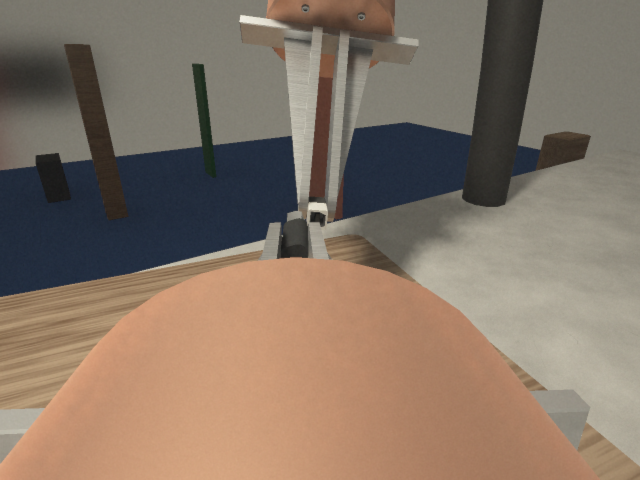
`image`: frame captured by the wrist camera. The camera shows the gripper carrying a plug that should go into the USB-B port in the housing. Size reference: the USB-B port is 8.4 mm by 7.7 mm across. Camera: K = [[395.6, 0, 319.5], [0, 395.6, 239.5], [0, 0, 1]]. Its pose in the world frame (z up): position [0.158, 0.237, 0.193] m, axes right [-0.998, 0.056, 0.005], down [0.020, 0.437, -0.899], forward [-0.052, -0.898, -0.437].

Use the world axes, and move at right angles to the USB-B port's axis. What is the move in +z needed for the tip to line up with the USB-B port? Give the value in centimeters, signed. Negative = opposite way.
-0.18

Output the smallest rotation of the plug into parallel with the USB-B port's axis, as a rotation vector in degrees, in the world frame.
[5, 0, 2]

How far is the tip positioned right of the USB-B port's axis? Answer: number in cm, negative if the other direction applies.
-1.11

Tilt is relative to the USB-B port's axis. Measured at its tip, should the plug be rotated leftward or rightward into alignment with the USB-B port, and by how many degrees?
Leftward, 2°

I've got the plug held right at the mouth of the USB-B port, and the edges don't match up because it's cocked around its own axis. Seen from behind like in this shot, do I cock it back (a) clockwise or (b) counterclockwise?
a

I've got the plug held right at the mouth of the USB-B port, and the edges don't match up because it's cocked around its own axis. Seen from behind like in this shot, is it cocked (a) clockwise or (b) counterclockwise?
b

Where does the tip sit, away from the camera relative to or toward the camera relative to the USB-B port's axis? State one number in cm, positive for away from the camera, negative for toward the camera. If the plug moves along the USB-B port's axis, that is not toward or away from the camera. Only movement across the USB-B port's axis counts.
-0.25

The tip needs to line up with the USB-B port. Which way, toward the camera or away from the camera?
Away

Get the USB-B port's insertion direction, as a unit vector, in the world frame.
[0.00, -1.00, -0.05]

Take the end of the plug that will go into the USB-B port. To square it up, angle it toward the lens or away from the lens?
Away from the lens

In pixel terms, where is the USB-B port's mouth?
(317, 220)

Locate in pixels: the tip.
(296, 217)

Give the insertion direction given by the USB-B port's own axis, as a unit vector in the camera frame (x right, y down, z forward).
[-0.06, -0.39, 0.92]

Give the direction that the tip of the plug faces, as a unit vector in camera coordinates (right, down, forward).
[-0.03, -0.47, 0.88]

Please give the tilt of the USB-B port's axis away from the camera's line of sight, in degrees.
20 deg

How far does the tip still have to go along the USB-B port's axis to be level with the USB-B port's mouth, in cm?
0.06 cm

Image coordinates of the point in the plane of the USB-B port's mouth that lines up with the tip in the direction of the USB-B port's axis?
(296, 217)
